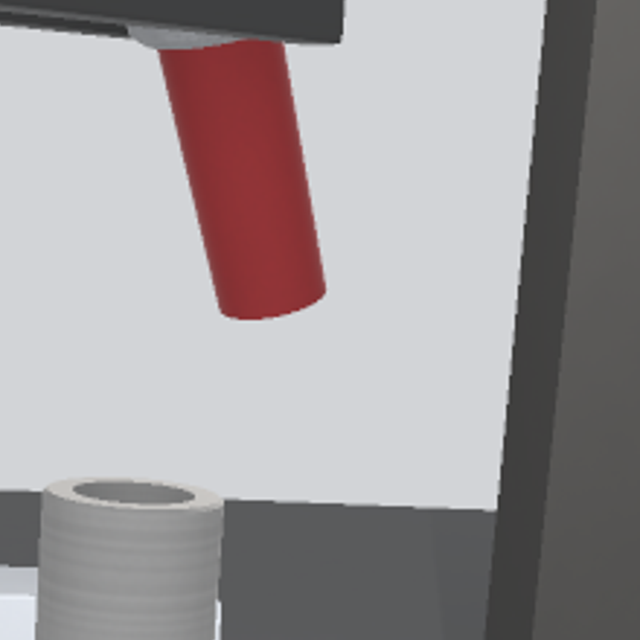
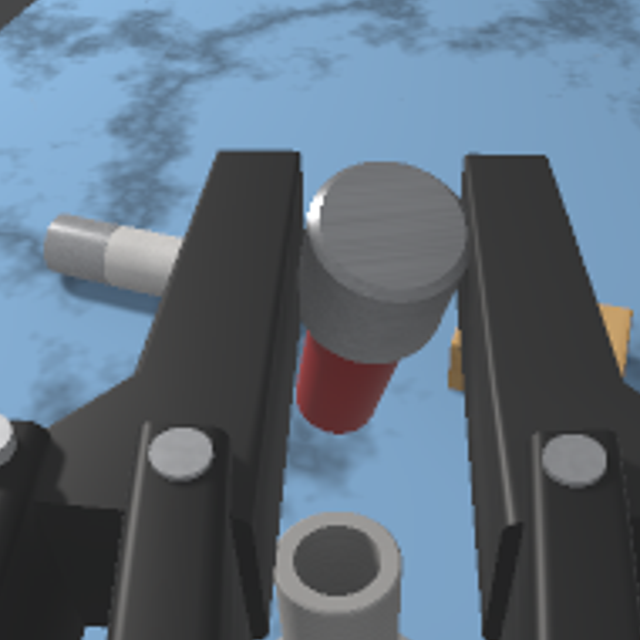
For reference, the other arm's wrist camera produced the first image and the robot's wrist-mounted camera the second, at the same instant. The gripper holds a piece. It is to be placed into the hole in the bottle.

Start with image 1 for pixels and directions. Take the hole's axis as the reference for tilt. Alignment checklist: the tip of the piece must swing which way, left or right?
left
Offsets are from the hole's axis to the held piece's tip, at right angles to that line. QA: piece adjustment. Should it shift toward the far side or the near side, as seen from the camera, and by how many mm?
Near side, 4.9 mm
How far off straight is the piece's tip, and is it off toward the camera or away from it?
15.8°, away from the camera
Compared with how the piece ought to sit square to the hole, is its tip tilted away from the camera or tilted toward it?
Away from the camera
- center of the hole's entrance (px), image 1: (134, 492)
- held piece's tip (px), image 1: (272, 298)
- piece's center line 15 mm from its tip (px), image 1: (244, 158)
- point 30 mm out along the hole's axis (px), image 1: (152, 196)
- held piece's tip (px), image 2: (336, 396)
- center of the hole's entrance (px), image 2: (337, 560)
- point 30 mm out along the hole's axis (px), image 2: (332, 424)
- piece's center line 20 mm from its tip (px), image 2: (357, 332)
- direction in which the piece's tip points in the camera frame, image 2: [-0.18, 0.64, 0.75]
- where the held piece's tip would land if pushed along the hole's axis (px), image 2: (339, 486)
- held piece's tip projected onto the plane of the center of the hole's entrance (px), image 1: (258, 493)
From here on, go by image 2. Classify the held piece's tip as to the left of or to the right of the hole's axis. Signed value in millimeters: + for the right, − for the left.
0.7
